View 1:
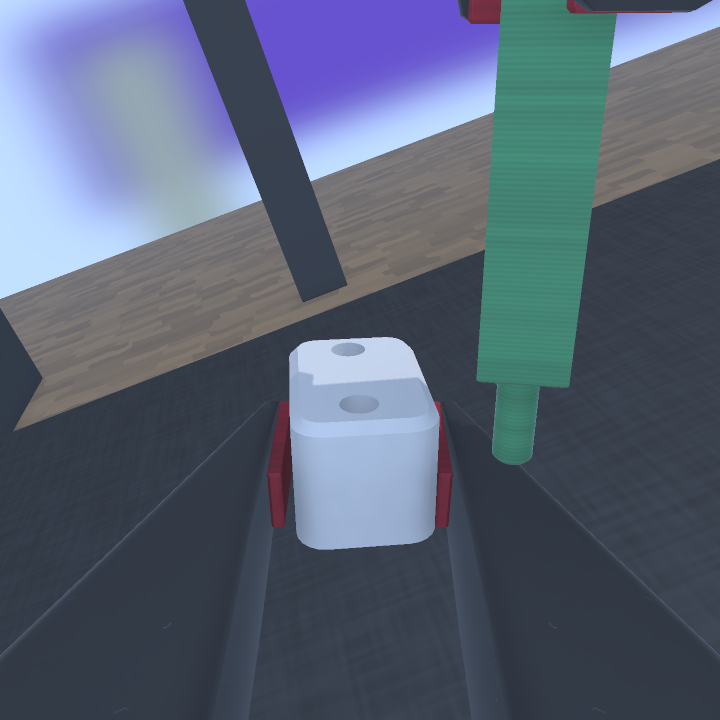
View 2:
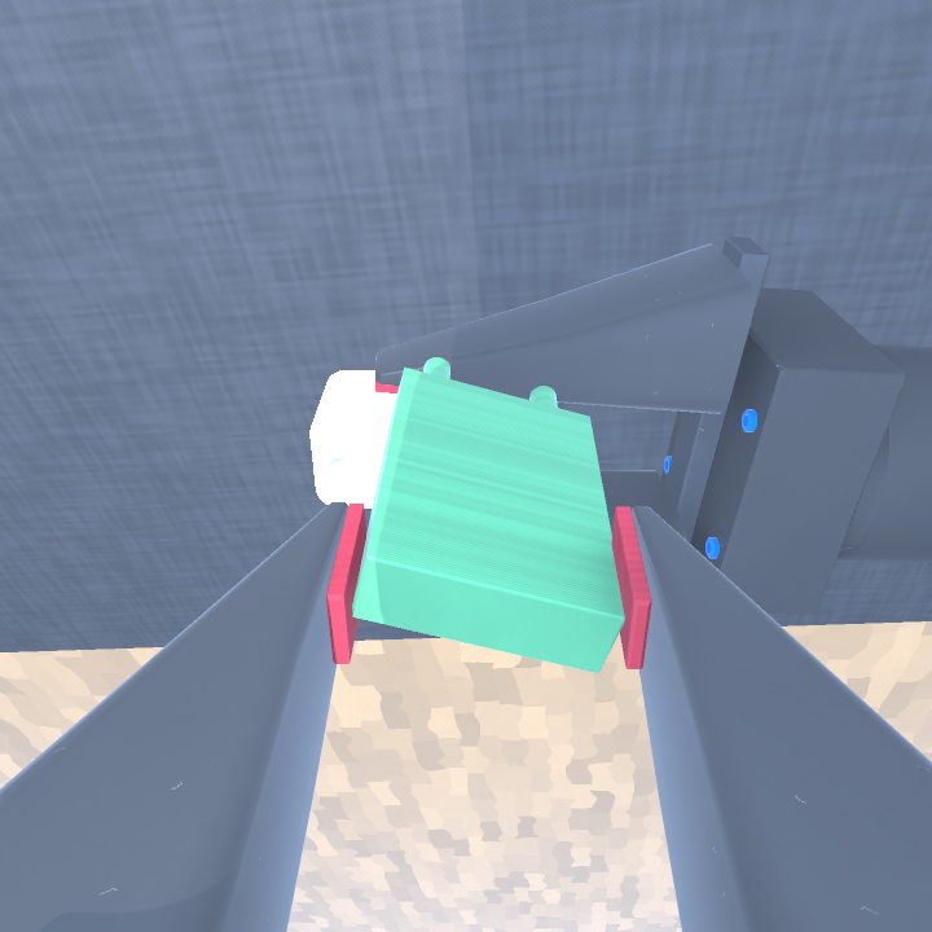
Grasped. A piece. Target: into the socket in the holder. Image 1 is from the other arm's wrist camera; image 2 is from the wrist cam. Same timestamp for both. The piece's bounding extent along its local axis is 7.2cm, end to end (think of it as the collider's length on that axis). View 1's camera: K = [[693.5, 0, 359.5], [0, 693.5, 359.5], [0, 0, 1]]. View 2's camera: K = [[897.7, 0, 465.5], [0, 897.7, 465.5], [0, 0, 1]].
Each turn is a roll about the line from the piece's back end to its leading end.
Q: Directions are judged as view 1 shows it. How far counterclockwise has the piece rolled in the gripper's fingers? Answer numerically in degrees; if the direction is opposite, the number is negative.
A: -15.9
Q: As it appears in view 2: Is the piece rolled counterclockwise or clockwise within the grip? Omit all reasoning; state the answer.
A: clockwise
